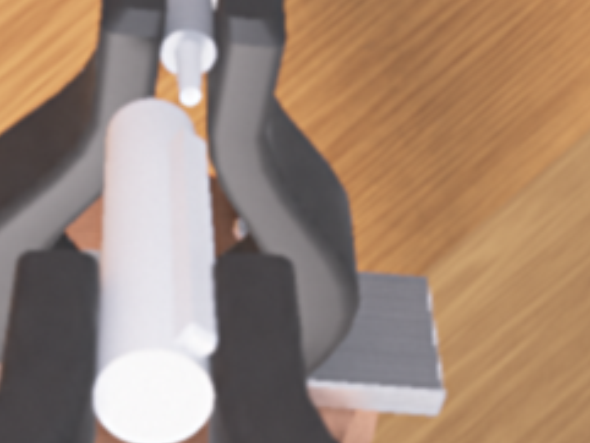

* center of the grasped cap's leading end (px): (151, 136)
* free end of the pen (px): (190, 96)
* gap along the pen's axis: 0.59 cm
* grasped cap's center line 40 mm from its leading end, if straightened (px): (151, 397)
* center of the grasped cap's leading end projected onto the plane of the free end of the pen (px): (151, 108)
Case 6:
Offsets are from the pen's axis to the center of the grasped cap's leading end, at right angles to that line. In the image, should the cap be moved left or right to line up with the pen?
Right
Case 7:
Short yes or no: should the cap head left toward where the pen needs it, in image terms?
No
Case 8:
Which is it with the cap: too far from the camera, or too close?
Too far from the camera, 1.5 mm.
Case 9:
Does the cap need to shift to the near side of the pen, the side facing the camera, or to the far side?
near
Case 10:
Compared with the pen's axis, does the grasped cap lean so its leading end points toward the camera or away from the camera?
away
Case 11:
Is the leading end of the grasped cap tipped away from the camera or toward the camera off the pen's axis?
away
